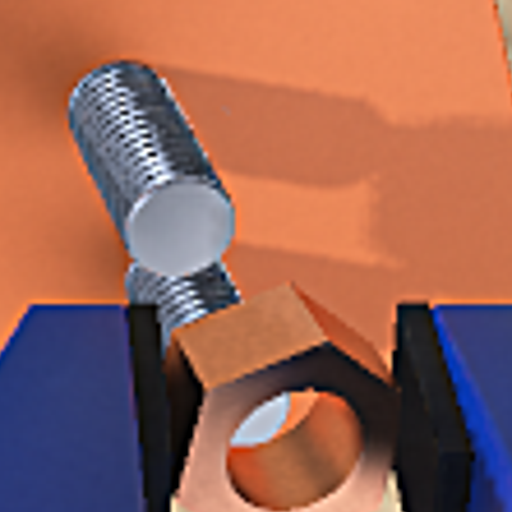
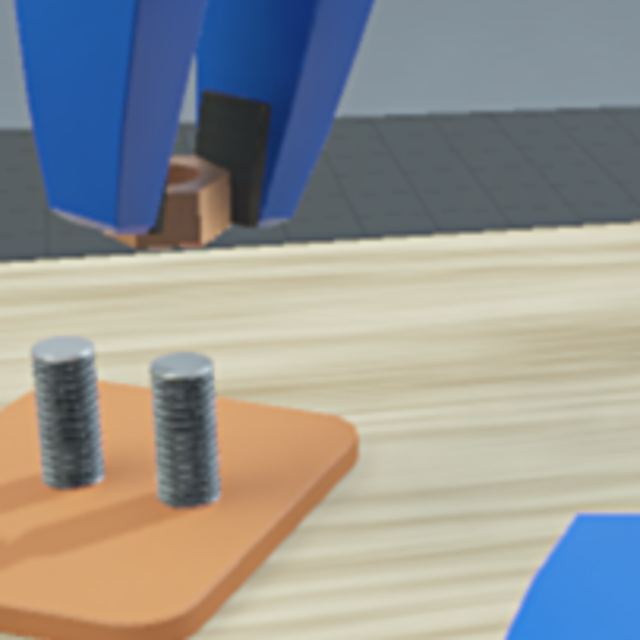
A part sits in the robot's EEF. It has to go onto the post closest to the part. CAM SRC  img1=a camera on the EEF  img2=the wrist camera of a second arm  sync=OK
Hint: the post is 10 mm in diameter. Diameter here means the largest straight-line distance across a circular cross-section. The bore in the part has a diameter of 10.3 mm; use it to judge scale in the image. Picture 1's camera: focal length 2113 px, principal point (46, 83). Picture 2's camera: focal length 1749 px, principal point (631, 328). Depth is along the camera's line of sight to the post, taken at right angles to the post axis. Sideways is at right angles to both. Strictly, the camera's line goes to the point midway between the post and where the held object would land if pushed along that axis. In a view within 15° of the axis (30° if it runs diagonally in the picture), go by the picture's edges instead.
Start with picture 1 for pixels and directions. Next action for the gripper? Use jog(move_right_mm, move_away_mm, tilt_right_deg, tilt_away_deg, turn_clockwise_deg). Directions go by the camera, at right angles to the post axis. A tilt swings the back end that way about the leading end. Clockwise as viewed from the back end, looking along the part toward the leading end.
jog(0.4, -1.2, -2, 1, 0)
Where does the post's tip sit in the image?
(181, 230)
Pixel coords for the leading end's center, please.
(256, 387)
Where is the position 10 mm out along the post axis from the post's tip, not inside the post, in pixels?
(215, 294)
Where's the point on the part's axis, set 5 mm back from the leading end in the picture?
(278, 424)
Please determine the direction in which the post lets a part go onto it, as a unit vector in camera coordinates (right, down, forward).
[-0.21, -0.45, 0.87]
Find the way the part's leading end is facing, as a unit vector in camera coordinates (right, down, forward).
[-0.23, -0.42, 0.88]
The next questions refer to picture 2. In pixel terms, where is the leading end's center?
(167, 229)
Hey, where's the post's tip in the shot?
(181, 363)
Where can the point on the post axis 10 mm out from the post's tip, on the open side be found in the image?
(177, 301)
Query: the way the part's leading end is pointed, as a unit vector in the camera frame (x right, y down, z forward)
[-0.05, 0.92, 0.40]
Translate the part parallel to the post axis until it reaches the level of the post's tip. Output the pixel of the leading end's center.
(175, 361)
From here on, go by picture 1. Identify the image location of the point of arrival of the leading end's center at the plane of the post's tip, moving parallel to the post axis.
(182, 243)
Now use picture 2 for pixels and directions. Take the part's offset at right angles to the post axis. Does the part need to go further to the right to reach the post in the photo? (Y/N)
Y
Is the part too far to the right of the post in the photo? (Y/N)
N
